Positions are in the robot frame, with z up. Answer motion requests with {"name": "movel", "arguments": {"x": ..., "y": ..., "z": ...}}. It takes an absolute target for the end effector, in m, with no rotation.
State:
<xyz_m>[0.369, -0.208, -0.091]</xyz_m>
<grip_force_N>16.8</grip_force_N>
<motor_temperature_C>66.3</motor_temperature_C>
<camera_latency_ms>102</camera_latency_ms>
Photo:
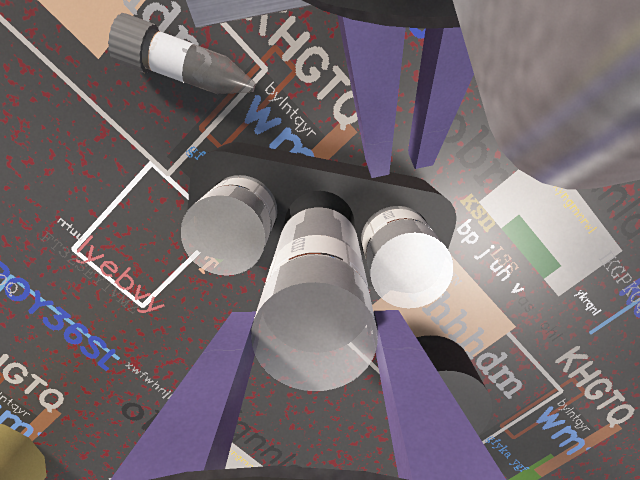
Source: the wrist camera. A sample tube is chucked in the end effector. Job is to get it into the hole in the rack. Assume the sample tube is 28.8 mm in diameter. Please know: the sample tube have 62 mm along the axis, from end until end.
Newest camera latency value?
102 ms
